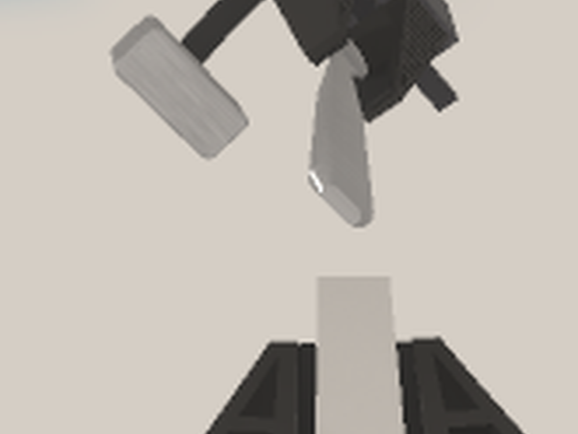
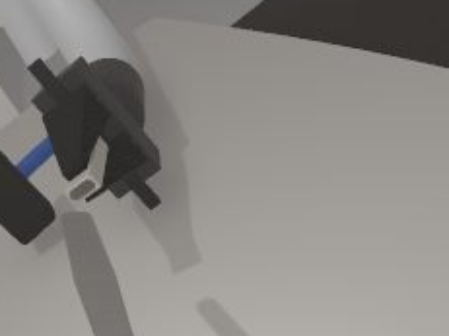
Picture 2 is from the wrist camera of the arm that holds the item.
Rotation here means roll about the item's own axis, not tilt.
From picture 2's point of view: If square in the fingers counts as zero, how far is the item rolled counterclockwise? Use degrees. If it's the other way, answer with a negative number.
-2
